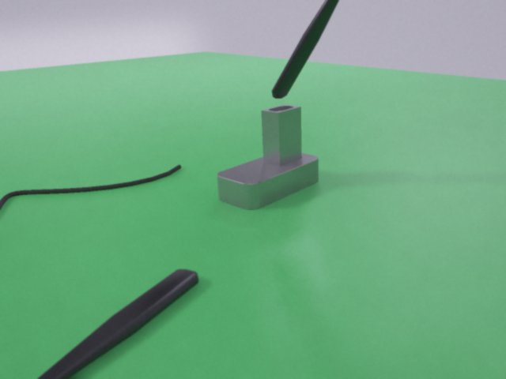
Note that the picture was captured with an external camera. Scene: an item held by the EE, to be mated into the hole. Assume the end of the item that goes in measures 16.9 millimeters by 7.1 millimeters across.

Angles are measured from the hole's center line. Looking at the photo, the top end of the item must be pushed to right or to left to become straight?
left
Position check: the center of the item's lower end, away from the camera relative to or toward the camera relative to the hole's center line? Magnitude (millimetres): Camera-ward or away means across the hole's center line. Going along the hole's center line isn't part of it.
Can't tell exactly from this view: probably between 18 mm toward and 0 mm. I'd look again from closer, or from another side.
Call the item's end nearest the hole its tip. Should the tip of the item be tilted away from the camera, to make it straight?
No
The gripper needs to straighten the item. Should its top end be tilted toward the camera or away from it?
away
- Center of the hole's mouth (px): (281, 108)
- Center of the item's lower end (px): (276, 97)
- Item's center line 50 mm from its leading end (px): (308, 41)
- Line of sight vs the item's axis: 69.3°
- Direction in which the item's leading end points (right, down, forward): [-0.45, 0.72, 0.52]
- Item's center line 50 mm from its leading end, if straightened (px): (274, 31)
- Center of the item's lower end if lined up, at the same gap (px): (280, 95)
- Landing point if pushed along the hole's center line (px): (277, 110)
